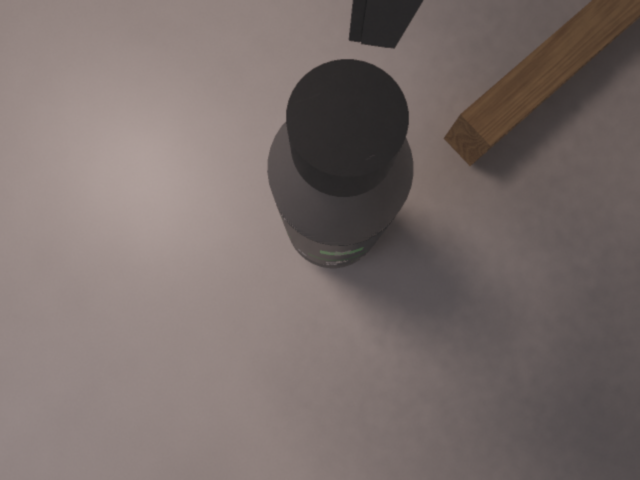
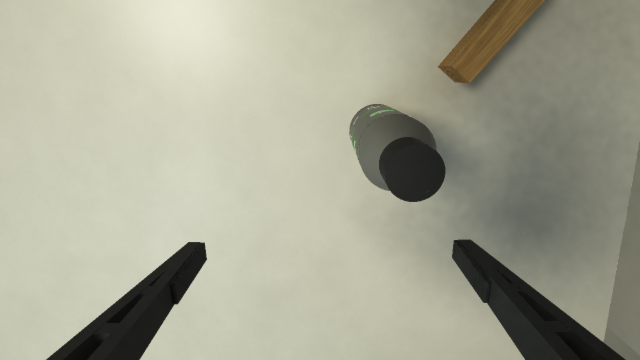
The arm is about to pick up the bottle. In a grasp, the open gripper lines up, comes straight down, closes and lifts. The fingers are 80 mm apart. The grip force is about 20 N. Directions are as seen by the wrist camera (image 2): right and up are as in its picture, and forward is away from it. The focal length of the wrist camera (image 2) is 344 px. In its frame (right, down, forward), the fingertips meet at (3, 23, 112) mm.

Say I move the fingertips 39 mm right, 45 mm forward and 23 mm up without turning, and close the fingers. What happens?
The fingers miss it, and close on air.

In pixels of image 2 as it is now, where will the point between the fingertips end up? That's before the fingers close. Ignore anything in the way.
(411, 179)

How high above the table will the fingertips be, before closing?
138 mm

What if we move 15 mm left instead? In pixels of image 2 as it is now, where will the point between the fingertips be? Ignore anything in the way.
(281, 249)
